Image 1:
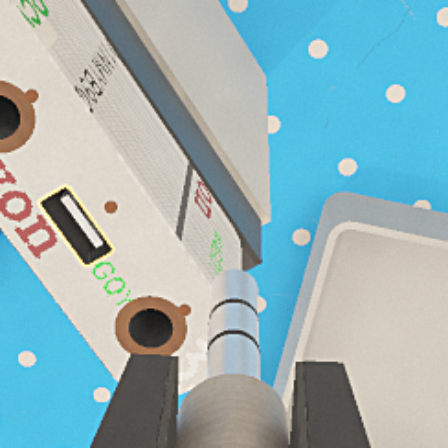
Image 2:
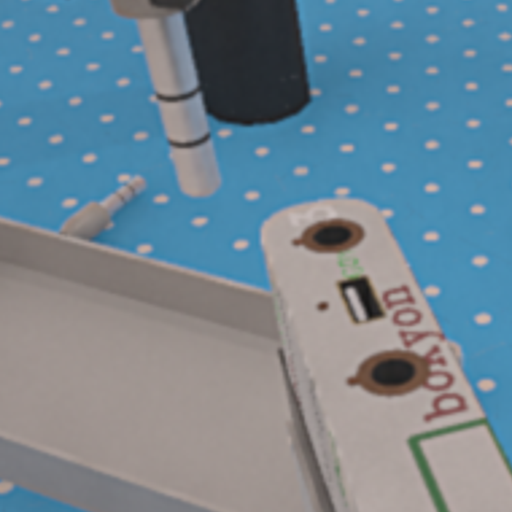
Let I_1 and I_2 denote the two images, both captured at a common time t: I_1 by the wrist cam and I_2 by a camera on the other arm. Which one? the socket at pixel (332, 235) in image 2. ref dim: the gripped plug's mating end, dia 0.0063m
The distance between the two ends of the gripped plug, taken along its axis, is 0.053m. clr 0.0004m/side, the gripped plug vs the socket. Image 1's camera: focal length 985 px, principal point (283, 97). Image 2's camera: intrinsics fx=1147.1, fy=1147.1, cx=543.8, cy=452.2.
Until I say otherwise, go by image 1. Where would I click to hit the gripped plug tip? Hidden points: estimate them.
(234, 286)
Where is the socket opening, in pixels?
(150, 328)
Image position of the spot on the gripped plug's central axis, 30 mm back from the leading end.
(232, 421)
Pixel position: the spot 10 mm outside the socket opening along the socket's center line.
(143, 363)
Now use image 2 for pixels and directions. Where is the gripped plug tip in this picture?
(202, 189)
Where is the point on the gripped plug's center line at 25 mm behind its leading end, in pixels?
(163, 37)
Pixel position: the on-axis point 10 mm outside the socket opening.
(325, 186)
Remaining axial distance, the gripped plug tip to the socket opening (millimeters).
17.6 mm
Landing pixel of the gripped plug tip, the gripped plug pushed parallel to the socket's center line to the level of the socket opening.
(223, 281)
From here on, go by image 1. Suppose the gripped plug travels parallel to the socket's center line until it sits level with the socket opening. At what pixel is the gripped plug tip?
(236, 231)
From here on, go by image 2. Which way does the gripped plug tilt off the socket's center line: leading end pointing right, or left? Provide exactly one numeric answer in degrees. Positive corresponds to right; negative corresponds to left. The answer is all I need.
1
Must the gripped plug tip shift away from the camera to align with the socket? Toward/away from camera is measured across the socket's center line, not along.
Yes
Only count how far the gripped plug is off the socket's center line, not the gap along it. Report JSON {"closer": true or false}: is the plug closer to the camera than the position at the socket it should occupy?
{"closer": true}
